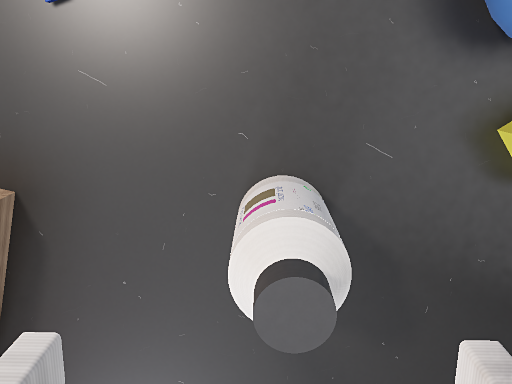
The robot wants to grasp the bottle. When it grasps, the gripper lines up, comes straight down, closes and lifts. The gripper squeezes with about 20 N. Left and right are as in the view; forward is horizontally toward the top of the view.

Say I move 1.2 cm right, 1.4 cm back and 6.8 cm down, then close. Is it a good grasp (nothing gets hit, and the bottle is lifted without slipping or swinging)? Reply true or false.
true
